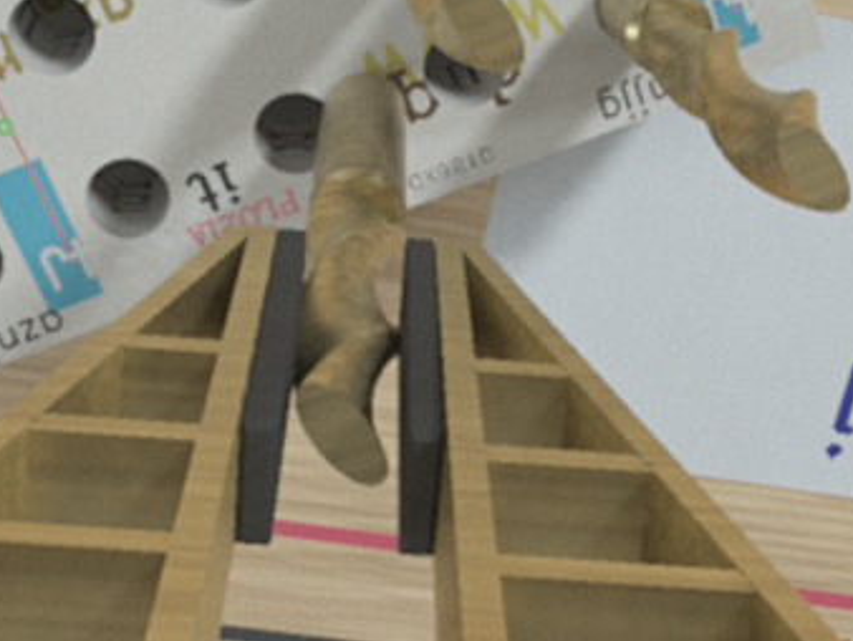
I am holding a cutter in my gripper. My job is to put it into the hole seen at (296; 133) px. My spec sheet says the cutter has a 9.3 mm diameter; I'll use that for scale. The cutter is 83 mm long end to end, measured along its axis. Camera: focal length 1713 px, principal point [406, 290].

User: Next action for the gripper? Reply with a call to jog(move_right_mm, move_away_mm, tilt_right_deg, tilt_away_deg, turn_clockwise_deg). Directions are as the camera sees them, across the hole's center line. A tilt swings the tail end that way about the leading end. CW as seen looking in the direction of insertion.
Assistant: jog(-8.1, 1.2, 5, 1, 0)
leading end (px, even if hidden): [364, 110]
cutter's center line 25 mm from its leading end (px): [359, 176]
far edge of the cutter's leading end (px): [370, 140]
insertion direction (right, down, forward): [-0.10, -0.36, 0.93]
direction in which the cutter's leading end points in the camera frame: [0.00, -0.36, 0.93]
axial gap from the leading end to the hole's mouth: 0.5 mm
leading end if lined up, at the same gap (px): [296, 134]
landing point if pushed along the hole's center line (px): [364, 108]
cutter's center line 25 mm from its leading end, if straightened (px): [383, 177]
